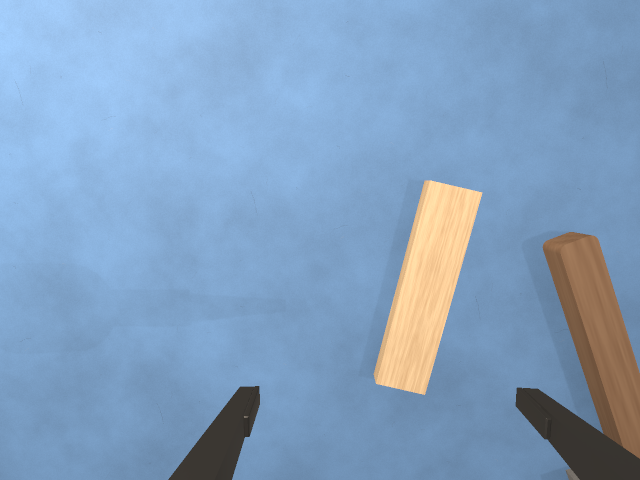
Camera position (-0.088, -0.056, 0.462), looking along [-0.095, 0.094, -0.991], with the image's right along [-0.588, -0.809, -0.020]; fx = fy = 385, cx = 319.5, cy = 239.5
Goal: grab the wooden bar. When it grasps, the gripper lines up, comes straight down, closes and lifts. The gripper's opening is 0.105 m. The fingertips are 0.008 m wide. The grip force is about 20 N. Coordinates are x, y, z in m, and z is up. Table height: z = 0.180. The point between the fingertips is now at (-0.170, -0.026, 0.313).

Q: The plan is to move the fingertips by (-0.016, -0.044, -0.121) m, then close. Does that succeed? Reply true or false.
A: true

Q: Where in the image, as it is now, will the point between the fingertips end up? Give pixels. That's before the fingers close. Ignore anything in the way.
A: (423, 289)

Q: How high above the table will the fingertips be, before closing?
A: 0.012 m

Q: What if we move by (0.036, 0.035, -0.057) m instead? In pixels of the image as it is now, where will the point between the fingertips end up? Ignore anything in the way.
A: (282, 326)

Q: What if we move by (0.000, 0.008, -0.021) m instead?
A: (365, 381)
